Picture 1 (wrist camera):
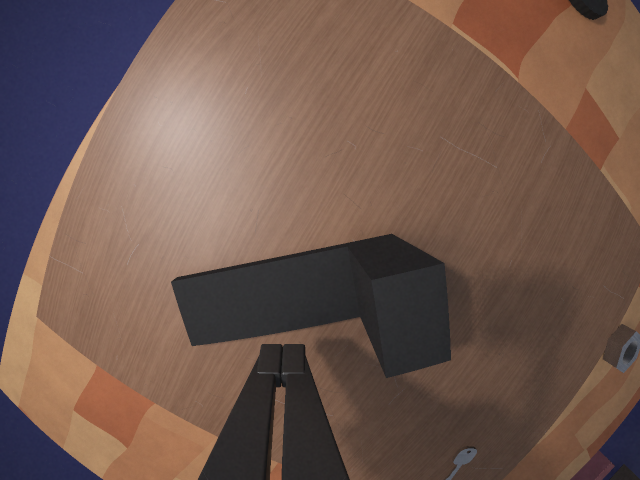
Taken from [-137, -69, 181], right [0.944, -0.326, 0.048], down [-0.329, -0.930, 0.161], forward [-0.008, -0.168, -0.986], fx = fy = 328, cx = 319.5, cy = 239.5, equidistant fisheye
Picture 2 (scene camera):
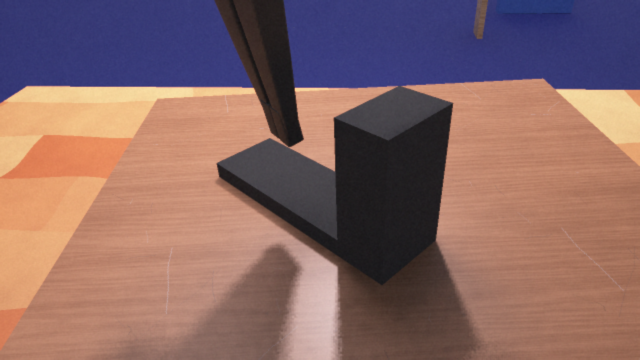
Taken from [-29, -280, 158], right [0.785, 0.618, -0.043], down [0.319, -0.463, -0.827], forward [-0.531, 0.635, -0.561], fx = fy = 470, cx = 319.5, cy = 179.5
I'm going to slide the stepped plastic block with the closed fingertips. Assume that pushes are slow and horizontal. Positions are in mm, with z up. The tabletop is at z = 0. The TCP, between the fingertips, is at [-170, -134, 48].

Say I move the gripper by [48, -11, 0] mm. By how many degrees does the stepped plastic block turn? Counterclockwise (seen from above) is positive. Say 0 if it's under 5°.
22

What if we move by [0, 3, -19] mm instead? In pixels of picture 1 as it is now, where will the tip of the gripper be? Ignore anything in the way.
[283, 328]

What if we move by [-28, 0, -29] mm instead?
[238, 340]

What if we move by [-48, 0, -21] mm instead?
[204, 355]

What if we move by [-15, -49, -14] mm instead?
[291, 416]
